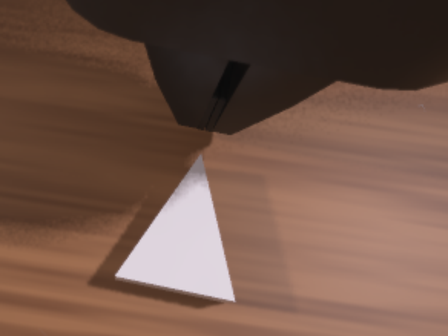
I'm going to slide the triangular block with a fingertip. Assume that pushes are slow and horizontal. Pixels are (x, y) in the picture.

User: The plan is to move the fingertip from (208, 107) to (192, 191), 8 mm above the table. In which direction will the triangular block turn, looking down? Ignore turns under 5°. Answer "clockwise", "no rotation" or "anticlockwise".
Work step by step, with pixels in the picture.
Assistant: In the picture, it goes mostly down.
The center of mass is at (181, 245).
The push's line passes through the center of mass.
Pushing down, through the center of mass, slides it with almost no turn.
Answer: no rotation
